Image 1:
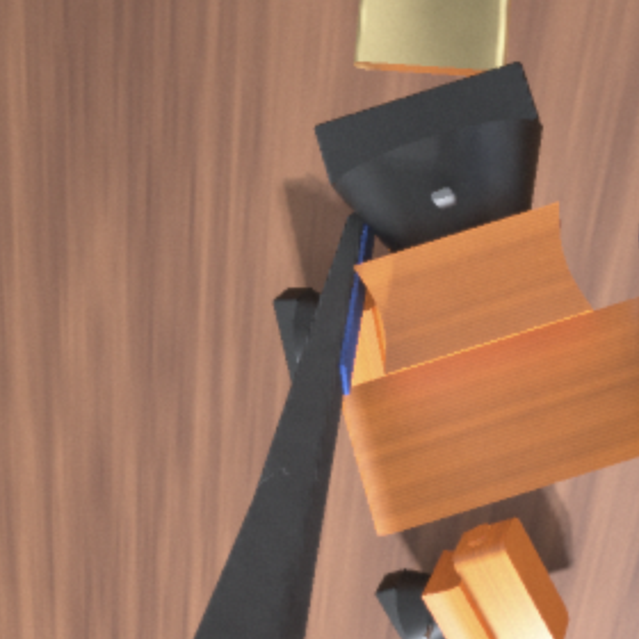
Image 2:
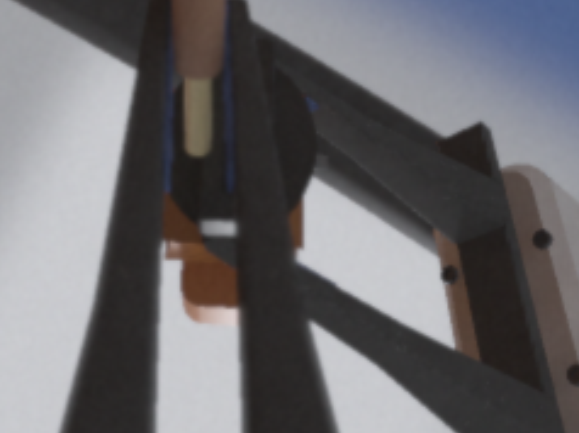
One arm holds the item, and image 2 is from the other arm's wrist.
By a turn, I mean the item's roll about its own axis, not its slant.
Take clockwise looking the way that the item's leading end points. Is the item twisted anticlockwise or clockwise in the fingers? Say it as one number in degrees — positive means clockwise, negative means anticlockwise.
-4
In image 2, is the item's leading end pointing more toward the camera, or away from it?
Toward
